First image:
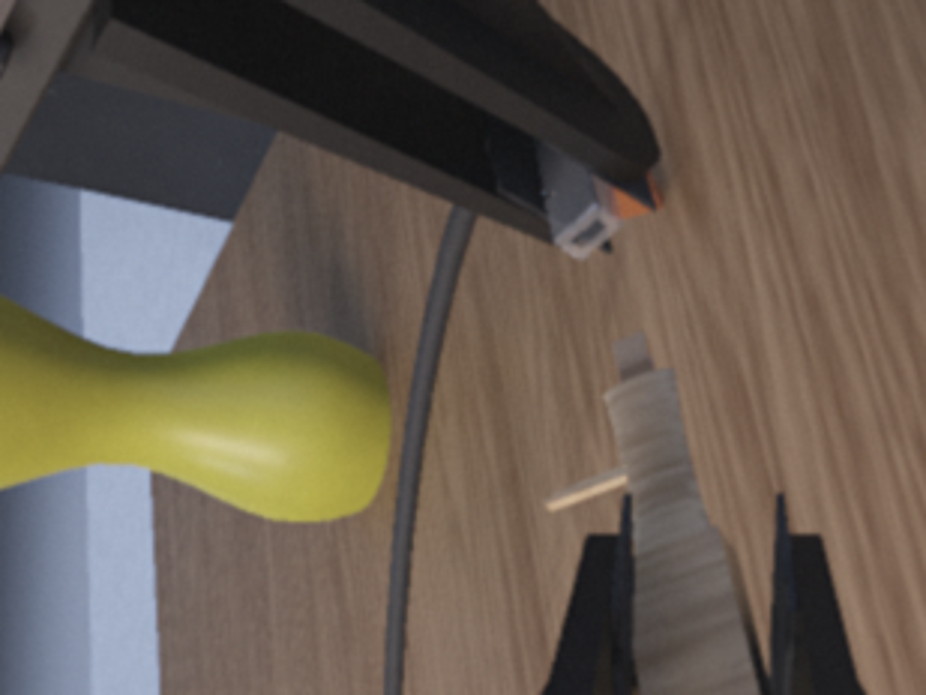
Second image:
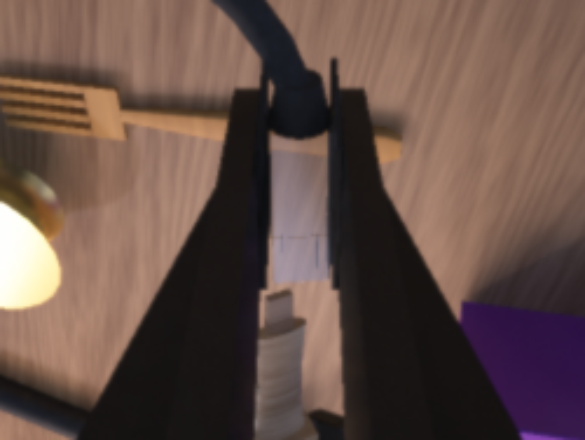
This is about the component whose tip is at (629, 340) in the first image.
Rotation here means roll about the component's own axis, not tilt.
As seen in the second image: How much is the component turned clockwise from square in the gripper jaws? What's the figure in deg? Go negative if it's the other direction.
20

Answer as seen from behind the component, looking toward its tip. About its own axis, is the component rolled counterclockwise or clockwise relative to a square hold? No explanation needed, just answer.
Counterclockwise

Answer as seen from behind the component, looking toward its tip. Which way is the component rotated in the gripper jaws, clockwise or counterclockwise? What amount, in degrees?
Counterclockwise, 20°
